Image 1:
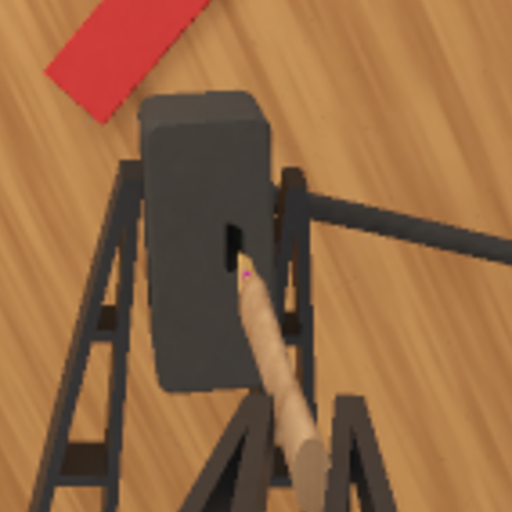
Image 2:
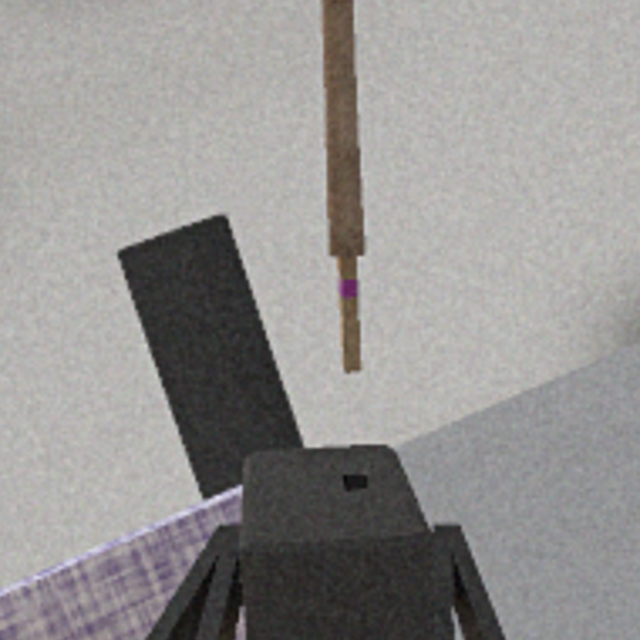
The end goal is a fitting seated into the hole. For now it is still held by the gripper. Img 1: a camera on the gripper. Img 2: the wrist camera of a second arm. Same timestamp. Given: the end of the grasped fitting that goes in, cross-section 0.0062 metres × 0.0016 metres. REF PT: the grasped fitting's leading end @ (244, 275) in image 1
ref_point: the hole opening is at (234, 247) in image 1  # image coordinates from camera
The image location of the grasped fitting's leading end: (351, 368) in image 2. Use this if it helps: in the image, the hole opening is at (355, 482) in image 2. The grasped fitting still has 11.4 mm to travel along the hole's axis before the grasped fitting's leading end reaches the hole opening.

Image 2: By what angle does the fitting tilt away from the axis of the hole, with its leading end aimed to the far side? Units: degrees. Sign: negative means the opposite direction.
0
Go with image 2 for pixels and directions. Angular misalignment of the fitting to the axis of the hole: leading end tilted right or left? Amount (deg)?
0°
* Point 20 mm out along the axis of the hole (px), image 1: (251, 298)
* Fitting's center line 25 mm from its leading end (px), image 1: (269, 350)
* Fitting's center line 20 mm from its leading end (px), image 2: (343, 161)
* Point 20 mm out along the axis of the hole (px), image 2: (347, 279)
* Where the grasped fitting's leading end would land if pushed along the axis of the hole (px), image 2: (356, 482)
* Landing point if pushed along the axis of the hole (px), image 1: (235, 248)
